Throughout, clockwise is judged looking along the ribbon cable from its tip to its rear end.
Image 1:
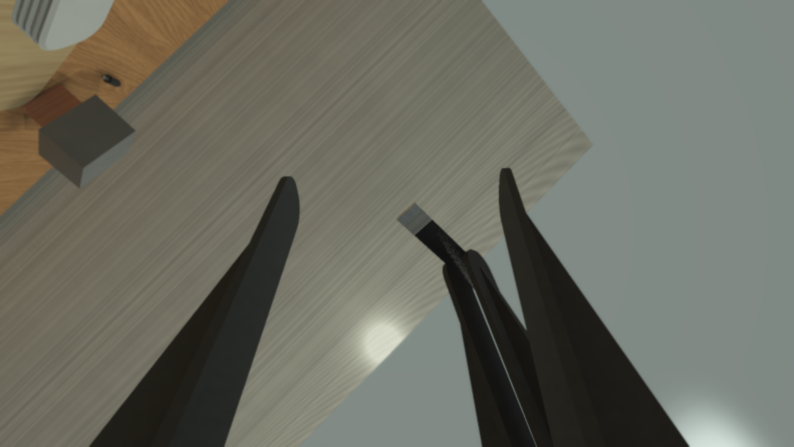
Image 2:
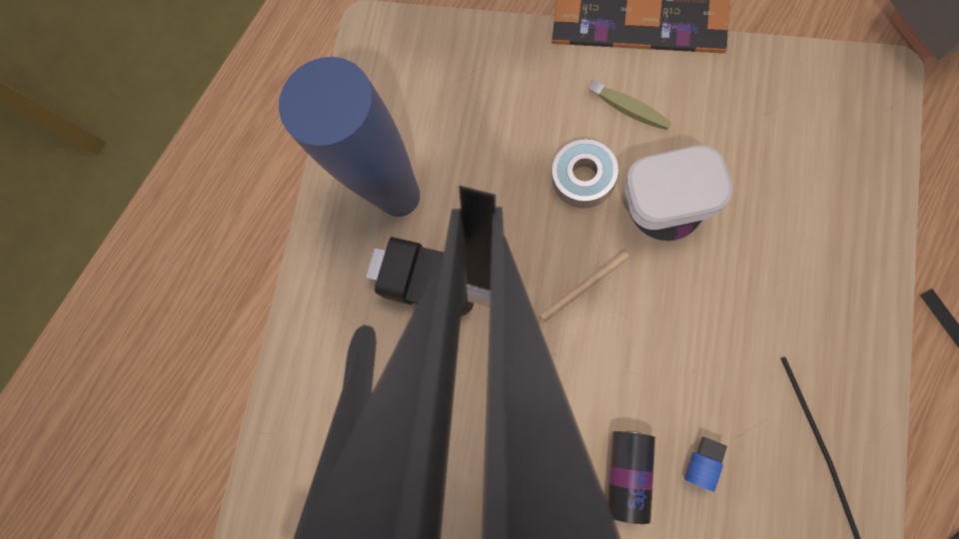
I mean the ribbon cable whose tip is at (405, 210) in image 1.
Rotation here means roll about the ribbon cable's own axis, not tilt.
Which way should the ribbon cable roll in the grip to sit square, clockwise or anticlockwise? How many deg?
Clockwise, 18 deg

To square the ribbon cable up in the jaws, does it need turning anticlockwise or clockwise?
Clockwise
